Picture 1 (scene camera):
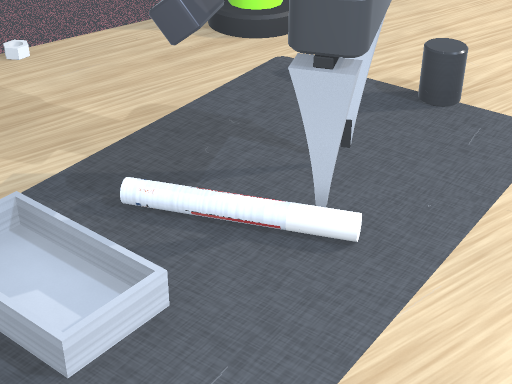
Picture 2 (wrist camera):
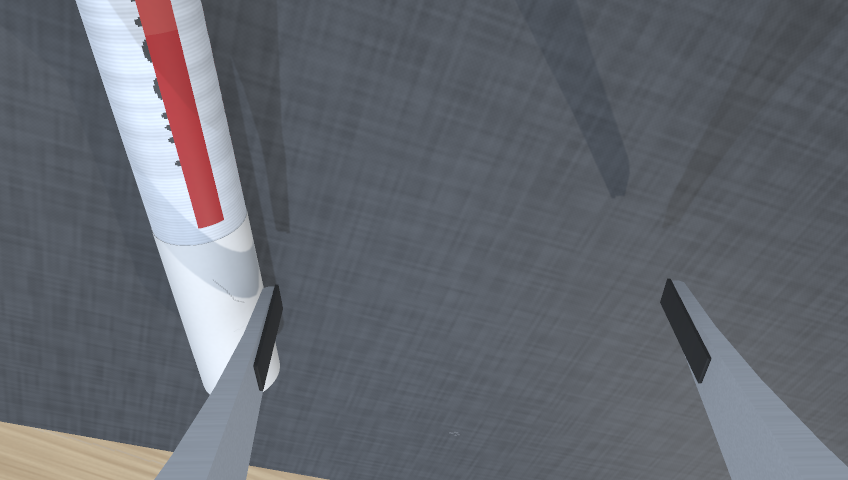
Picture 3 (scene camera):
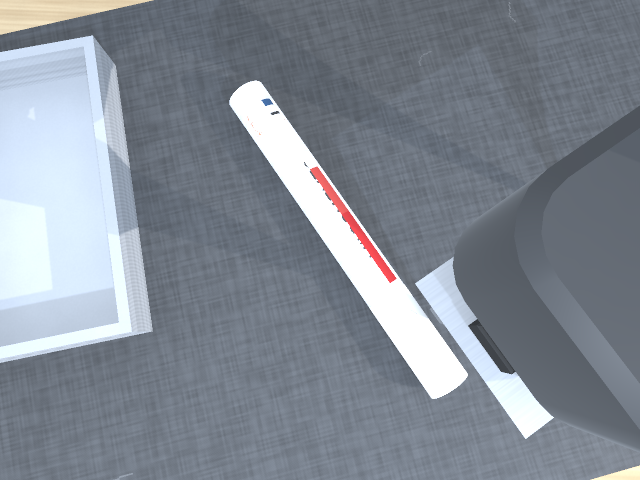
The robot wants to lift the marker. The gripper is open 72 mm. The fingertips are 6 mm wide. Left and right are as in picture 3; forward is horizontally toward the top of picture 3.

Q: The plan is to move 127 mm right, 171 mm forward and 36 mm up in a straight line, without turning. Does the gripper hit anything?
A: No.
